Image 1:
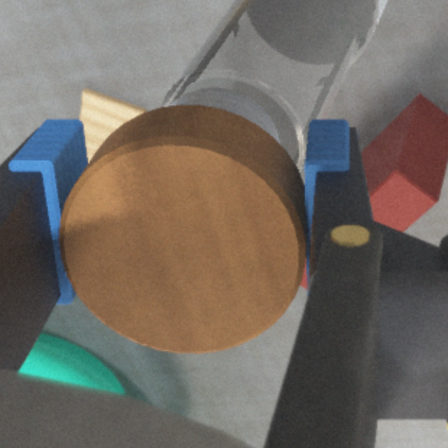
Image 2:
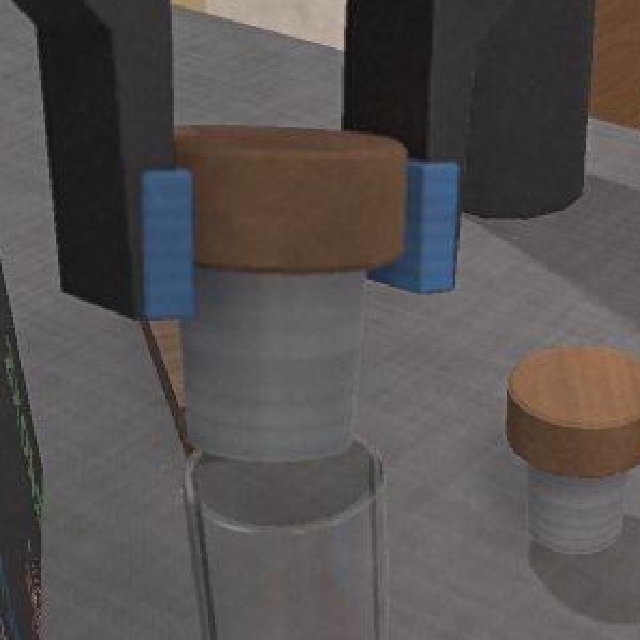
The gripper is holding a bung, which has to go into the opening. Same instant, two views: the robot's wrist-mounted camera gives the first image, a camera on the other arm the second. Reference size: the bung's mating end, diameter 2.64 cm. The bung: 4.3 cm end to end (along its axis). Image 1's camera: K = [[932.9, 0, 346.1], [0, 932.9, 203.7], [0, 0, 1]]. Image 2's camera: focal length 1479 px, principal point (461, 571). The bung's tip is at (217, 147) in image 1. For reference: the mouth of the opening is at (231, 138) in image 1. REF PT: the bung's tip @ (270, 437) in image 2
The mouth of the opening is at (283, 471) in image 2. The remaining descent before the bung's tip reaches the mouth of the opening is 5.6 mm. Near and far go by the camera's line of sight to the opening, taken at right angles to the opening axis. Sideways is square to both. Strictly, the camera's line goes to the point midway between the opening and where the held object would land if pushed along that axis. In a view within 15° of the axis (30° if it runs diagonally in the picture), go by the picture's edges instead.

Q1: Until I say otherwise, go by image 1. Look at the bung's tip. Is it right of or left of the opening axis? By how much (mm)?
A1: Left, 1.5 mm

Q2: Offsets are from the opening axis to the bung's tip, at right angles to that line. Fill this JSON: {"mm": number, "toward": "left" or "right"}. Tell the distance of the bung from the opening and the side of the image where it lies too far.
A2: {"mm": 1.5, "toward": "left"}

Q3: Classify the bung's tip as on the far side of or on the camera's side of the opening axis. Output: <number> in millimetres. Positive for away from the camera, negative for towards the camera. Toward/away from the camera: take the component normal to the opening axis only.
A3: -0.8

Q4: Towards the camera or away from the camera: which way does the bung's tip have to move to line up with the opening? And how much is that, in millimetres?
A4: Away, 0.8 mm

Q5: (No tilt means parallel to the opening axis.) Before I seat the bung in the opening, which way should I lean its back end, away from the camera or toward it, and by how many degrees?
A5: Away from the camera, by 17.1 degrees.

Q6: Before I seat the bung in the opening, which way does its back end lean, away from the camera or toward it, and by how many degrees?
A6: Toward the camera, by 17.1 degrees.

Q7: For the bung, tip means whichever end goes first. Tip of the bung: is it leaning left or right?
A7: Left.
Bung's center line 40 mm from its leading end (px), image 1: (184, 246)
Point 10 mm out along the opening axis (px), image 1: (215, 167)
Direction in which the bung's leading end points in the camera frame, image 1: [0.00, -0.43, 0.90]
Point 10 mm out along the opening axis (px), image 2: (279, 414)
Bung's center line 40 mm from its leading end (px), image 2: (272, 156)
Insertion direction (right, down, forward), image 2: [-0.01, 0.78, 0.62]
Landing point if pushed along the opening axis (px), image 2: (273, 469)
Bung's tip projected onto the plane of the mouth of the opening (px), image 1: (226, 132)
